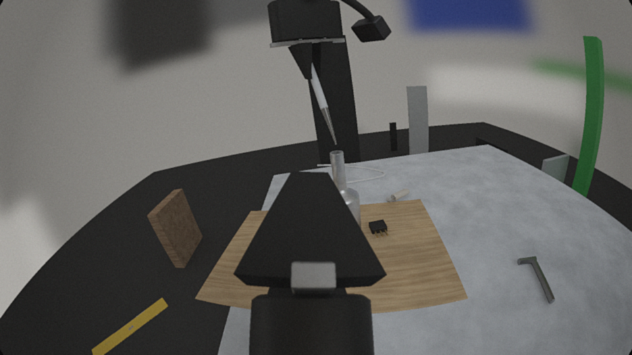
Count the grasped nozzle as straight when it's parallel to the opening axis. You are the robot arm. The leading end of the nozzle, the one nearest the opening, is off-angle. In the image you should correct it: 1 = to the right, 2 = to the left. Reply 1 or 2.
2

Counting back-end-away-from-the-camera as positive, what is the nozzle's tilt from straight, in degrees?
24.2 degrees
